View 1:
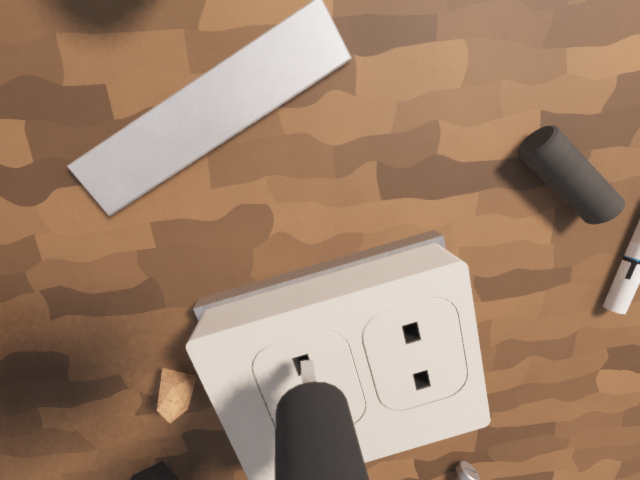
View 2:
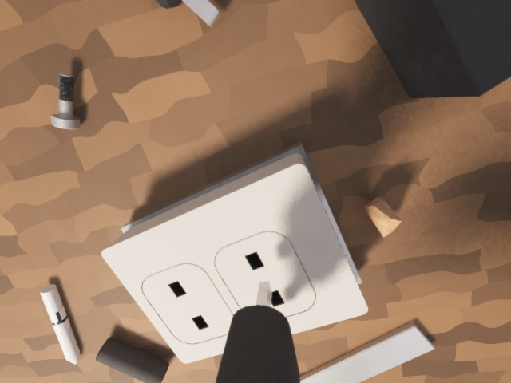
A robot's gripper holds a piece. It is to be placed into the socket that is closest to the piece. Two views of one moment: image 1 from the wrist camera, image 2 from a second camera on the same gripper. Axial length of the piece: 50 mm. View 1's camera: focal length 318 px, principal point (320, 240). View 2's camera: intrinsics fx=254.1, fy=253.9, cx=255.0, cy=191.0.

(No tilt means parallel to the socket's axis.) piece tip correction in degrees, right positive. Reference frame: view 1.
2
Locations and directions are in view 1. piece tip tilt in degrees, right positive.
-2
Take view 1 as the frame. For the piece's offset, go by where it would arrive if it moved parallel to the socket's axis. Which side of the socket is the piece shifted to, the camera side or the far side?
The camera side, 6.1 mm.
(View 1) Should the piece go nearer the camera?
No
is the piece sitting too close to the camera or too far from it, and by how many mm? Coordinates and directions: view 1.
too close to the camera, 6.1 mm
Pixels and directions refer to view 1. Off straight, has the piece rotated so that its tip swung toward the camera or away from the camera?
Away from the camera
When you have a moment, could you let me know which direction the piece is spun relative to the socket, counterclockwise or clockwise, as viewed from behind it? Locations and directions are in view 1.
Clockwise
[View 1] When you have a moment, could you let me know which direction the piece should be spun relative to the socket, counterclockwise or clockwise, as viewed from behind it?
Counterclockwise
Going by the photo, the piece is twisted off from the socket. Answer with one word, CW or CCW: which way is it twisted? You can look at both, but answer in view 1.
CW
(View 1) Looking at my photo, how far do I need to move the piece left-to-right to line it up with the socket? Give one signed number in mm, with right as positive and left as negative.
+1.6 mm
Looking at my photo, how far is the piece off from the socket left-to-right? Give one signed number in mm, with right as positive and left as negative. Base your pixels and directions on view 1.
-1.6 mm
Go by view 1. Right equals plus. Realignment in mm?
1.6 mm
